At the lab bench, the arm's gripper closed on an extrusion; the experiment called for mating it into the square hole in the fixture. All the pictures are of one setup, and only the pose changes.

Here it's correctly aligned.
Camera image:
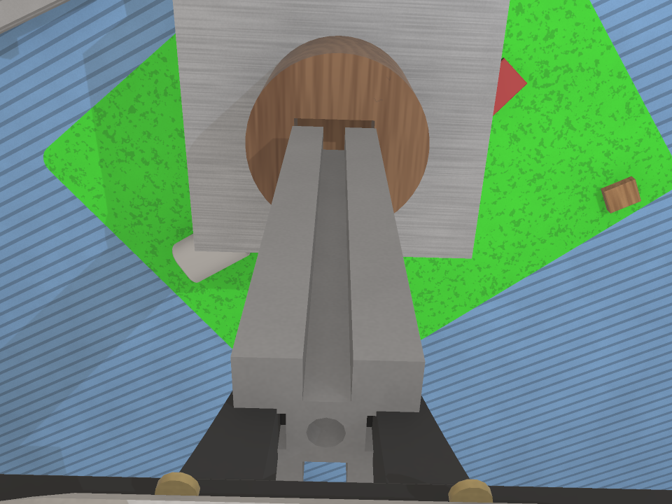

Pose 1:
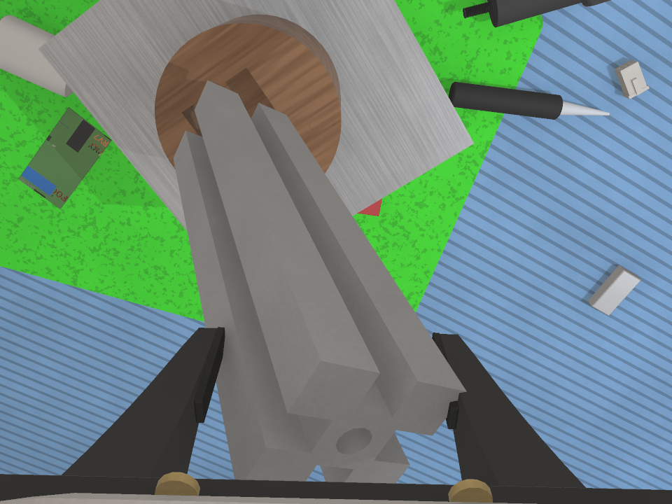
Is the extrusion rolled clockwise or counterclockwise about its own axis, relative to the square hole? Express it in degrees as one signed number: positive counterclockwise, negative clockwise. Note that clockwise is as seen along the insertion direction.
+29

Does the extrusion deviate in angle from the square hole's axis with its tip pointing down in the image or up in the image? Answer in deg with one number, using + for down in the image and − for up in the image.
-9

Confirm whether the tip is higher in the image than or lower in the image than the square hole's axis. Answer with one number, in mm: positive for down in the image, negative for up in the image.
0

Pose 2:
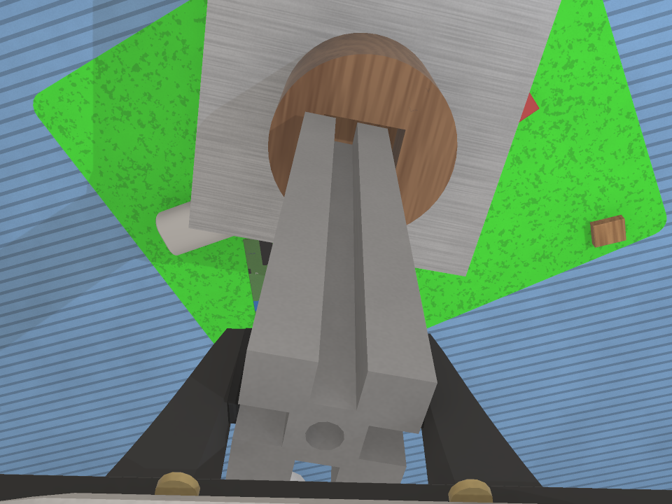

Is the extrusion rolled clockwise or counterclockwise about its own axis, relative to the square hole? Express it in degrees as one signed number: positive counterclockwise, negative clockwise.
-1

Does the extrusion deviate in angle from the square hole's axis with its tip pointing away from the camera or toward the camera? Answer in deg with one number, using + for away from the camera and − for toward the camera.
0

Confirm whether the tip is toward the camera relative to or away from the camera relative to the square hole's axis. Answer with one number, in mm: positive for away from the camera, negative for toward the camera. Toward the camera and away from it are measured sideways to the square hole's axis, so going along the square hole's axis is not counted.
-2

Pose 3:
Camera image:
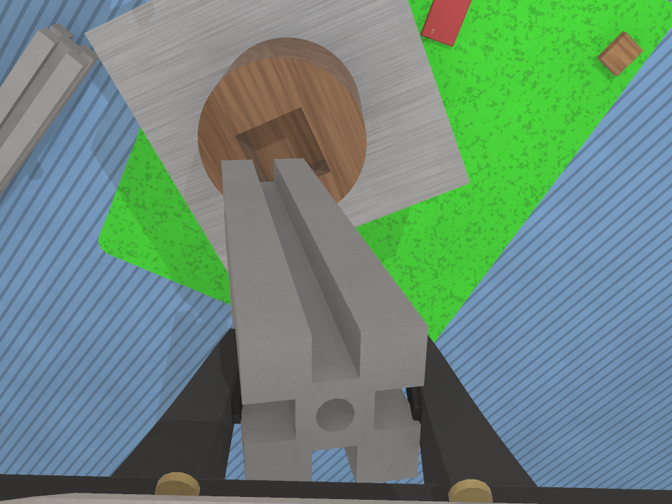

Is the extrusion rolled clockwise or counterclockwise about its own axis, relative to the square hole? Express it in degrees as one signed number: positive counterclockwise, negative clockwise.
-25

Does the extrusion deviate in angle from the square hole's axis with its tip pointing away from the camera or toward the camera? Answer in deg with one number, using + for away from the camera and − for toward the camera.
+11

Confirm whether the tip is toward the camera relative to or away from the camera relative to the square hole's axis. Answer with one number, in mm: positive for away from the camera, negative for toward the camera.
+7

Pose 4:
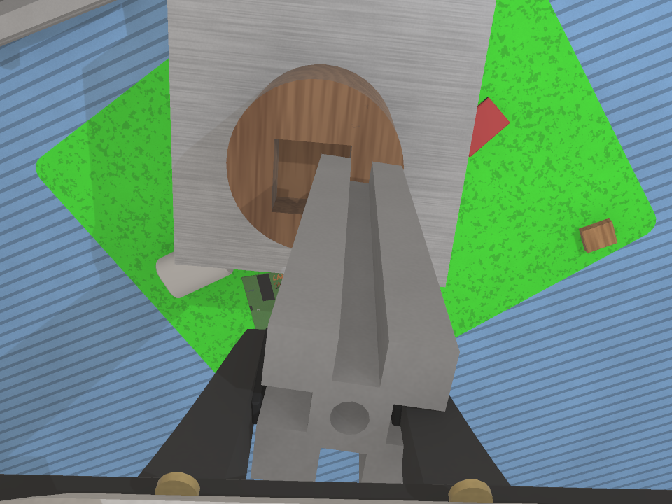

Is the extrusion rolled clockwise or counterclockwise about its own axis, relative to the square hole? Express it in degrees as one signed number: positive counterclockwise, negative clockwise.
-3

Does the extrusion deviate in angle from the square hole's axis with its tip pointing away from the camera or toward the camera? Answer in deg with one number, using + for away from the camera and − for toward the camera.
+3

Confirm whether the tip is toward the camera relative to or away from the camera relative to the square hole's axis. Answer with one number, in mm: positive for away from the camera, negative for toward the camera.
+1

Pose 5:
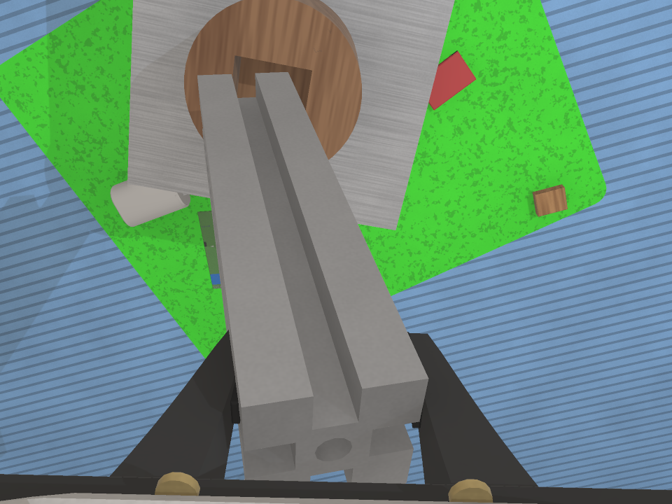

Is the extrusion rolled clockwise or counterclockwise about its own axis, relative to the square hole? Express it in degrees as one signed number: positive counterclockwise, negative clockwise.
+9

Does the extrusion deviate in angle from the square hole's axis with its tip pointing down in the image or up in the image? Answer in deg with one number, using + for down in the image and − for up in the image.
-11

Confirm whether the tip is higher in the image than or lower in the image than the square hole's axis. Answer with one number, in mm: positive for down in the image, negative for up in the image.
-2

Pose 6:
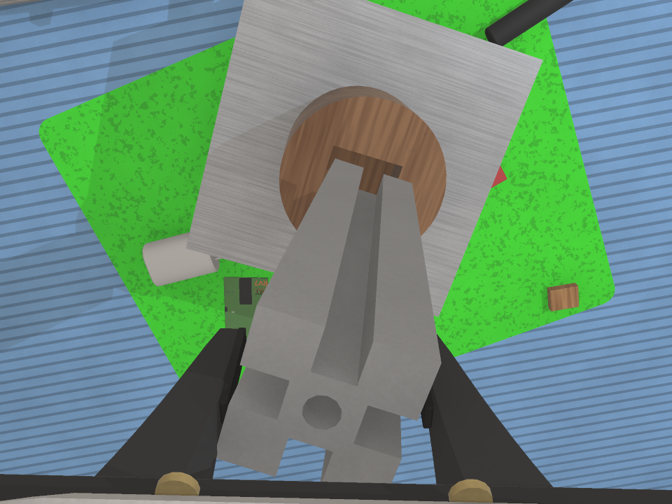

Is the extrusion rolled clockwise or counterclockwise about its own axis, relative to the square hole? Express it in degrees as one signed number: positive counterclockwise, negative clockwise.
0

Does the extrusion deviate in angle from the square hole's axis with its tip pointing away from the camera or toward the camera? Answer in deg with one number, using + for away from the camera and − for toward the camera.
+4

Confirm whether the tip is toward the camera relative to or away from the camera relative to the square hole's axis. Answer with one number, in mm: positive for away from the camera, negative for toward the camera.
0

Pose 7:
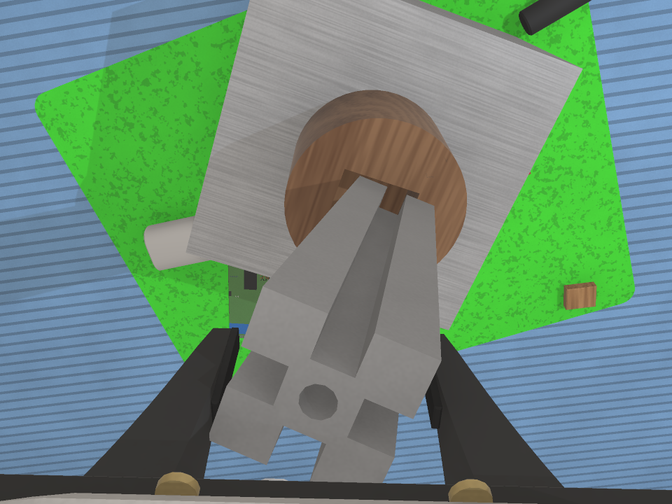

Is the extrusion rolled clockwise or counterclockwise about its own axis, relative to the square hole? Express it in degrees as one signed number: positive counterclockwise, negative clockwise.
-1

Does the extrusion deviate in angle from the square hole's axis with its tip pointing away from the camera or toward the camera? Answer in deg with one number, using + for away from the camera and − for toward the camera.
+13

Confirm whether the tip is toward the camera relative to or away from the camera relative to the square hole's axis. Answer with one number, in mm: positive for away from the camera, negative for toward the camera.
+3
